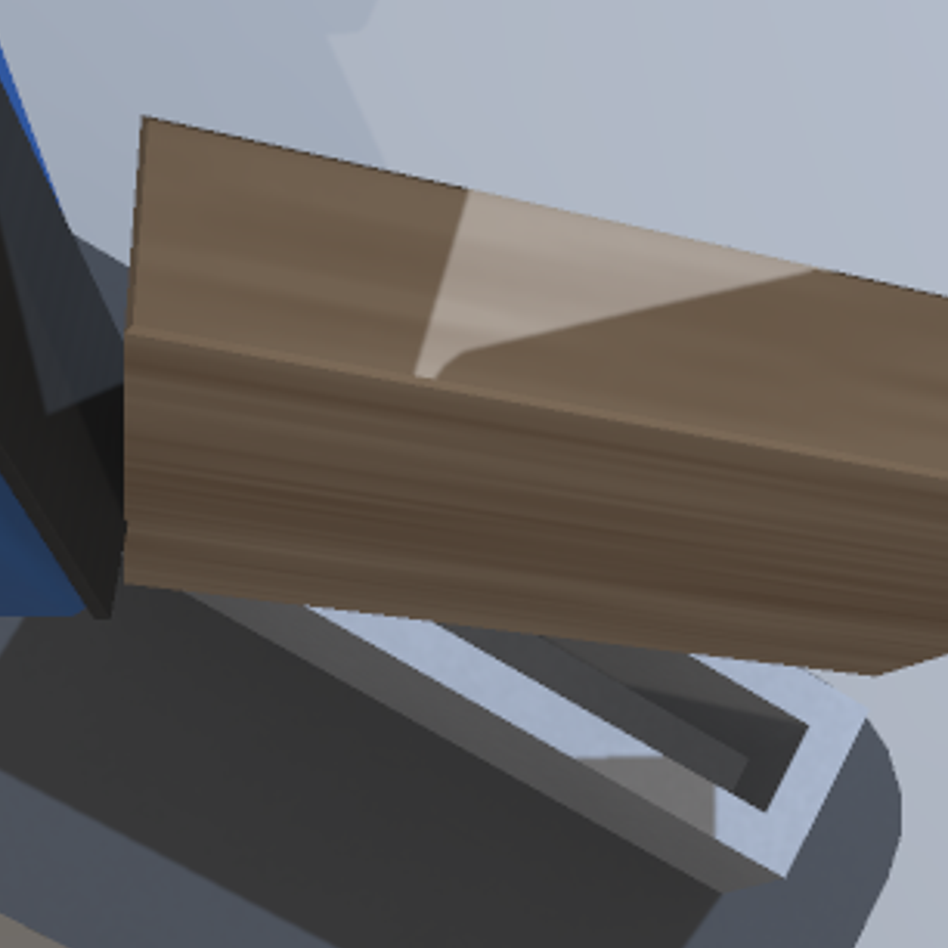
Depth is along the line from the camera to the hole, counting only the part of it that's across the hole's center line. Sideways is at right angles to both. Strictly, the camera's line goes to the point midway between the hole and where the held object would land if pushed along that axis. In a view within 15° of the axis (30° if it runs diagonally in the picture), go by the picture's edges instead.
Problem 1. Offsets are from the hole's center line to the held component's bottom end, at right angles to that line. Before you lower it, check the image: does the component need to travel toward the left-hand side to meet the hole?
Yes
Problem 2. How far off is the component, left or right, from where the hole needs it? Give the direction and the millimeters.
0.9 mm right
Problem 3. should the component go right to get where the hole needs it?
no
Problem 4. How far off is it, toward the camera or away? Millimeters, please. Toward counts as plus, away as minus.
+1.6 mm
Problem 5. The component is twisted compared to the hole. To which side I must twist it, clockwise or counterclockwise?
Clockwise
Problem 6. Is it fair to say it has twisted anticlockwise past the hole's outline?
Yes
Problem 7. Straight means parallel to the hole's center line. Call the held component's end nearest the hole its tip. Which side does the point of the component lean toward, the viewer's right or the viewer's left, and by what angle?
The viewer's left, 7°
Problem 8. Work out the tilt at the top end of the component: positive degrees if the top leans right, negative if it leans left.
+7°
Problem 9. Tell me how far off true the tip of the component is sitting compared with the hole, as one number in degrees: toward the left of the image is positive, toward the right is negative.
7°
